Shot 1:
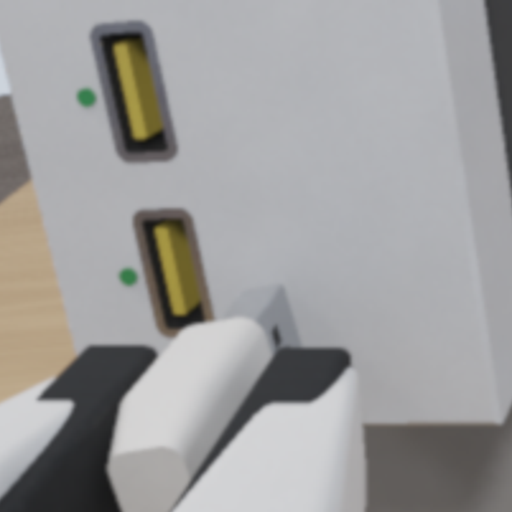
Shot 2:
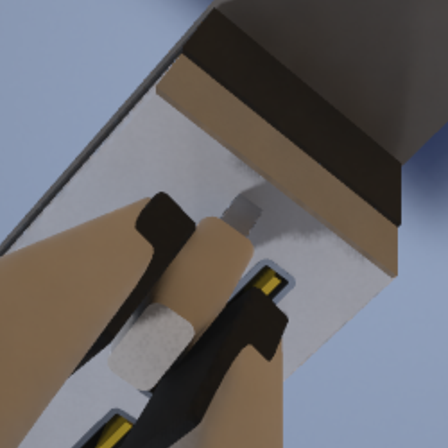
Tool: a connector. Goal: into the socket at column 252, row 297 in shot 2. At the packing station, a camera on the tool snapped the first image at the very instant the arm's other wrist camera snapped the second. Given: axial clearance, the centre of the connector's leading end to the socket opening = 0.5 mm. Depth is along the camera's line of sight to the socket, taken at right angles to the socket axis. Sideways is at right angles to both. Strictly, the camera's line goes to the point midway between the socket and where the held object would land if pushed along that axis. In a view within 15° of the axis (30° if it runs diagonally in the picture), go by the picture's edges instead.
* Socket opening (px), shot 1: (174,274)
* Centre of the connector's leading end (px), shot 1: (279,339)
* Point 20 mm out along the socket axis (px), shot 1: (61,364)
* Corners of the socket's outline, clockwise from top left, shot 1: (141,219), (183,217), (207,328), (165,329)
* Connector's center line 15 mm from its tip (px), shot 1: (230,412)
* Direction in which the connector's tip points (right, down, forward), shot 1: [0.08, -0.27, 0.96]
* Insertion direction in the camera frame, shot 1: [0.20, -0.29, 0.94]
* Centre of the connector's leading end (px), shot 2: (229,229)
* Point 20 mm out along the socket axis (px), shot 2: (227,386)
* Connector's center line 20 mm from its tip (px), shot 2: (183,298)
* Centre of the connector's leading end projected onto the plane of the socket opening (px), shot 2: (229,227)
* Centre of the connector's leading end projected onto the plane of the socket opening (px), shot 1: (281,337)
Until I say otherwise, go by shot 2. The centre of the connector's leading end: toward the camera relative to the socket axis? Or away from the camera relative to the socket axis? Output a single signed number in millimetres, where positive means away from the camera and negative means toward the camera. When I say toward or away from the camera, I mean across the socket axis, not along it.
-11.0
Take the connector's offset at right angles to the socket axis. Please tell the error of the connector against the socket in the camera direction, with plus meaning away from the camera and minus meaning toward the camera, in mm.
-11.0 mm
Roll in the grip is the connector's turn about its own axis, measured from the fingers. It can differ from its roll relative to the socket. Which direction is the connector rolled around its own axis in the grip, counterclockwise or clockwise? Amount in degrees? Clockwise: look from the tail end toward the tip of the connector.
Counterclockwise, 11°
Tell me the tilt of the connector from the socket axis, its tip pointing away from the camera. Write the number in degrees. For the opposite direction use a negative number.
+3
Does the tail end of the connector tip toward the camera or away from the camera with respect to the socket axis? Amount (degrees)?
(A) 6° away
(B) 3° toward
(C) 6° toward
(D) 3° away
B
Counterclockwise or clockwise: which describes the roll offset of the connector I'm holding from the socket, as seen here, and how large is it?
Counterclockwise, 6°.
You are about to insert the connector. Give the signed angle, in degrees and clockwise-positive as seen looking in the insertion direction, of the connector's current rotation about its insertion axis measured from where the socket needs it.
-6°
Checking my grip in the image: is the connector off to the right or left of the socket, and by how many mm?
Left, 6.6 mm
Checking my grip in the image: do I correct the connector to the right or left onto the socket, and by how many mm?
Right, 6.6 mm
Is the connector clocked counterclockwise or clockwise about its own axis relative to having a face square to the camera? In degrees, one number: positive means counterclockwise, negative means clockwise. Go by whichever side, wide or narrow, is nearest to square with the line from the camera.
-4
